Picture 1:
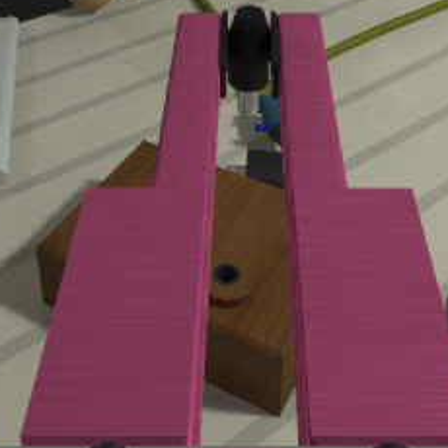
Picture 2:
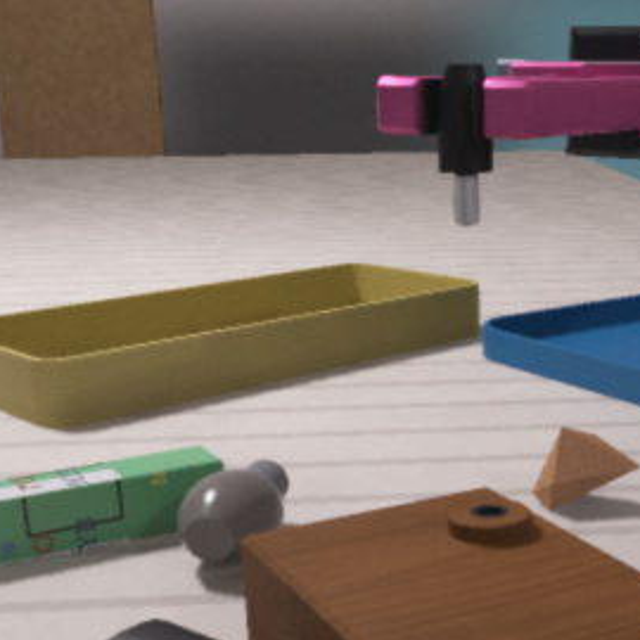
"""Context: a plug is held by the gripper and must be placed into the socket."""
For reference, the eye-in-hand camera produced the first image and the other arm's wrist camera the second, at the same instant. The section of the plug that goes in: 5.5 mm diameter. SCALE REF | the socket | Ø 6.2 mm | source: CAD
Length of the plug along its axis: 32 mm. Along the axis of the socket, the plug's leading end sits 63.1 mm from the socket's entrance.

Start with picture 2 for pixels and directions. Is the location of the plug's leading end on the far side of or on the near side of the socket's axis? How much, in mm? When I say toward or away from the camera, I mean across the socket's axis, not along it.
far side, 3.3 mm
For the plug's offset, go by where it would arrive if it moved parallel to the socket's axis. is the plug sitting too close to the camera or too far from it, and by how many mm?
too far from the camera, 3.3 mm
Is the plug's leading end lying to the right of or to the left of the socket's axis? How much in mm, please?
left, 4.2 mm
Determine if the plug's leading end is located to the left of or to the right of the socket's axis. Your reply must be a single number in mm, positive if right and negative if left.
-4.2
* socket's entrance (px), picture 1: [227, 274]
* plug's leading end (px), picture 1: [247, 112]
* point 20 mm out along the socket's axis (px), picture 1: [227, 227]
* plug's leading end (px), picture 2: [466, 224]
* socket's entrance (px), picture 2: [489, 511]
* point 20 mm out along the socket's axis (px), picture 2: [488, 425]
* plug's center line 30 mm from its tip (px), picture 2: [464, 75]
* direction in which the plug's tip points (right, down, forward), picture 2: [0.01, 0.95, 0.31]
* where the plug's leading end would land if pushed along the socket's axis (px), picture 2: [470, 506]
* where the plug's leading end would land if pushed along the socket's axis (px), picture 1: [243, 275]
